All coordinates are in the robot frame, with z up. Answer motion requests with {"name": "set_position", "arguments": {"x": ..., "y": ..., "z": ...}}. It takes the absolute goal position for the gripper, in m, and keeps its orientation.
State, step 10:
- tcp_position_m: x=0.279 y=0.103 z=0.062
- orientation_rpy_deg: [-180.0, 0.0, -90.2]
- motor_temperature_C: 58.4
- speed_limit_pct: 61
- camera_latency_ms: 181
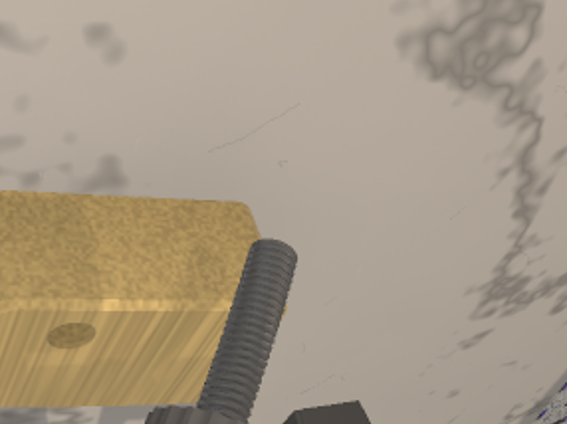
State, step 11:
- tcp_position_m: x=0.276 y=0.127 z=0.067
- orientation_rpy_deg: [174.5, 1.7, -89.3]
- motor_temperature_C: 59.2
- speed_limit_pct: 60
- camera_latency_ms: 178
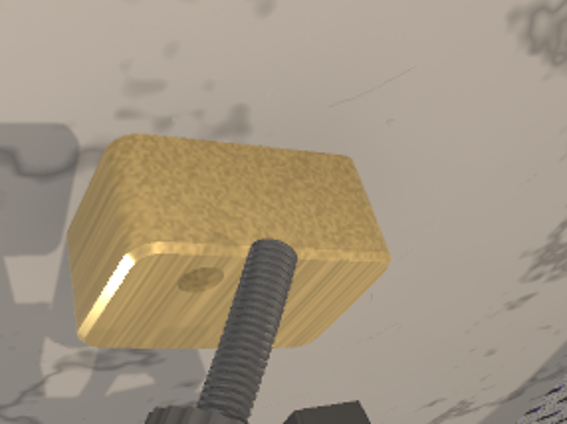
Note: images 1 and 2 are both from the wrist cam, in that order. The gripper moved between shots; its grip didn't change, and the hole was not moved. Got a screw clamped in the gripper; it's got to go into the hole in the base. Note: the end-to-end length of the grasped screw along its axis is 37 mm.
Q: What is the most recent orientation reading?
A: [174.5, 1.7, -89.3]
